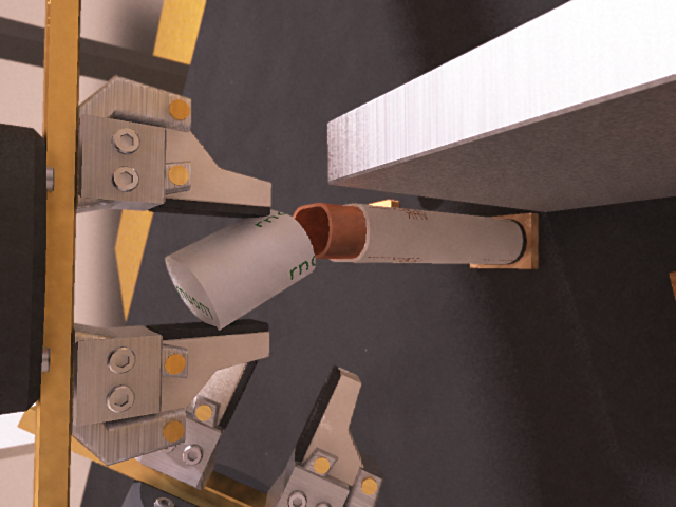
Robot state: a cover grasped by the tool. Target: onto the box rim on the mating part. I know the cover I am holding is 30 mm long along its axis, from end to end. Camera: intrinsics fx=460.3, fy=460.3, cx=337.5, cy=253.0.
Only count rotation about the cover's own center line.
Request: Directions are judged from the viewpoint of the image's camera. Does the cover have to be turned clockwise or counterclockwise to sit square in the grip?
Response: Counterclockwise
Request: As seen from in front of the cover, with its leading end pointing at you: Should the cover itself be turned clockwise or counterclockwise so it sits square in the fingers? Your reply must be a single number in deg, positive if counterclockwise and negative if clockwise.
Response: -16
